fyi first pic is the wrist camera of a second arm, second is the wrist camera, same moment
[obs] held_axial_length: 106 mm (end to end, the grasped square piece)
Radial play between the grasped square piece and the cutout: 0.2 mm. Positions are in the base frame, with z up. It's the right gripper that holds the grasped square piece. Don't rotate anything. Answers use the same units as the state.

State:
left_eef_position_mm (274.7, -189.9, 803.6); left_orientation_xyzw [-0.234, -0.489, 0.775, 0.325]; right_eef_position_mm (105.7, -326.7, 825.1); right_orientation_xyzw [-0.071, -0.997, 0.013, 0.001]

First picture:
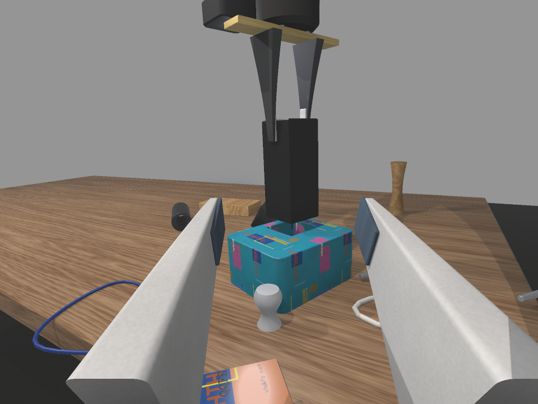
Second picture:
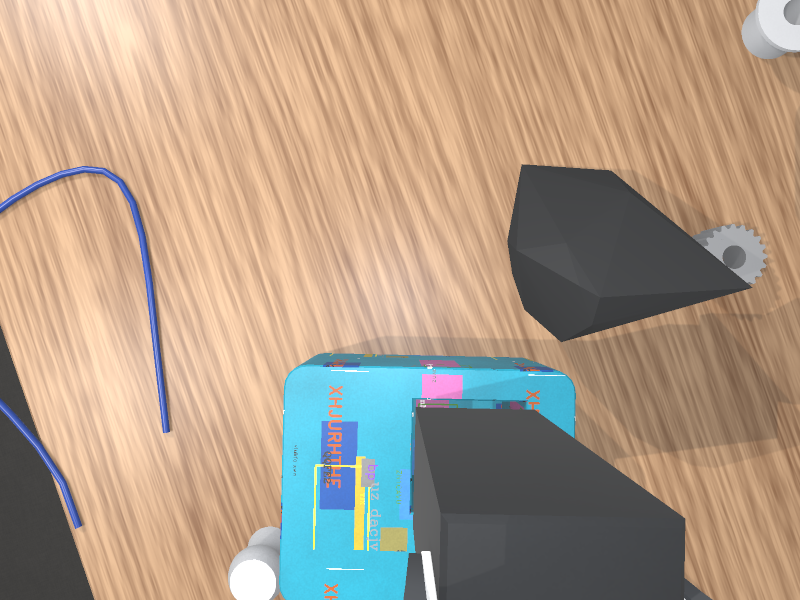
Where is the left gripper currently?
(274.7, -189.9, 803.6)

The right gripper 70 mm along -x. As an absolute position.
(35.7, -326.7, 825.1)
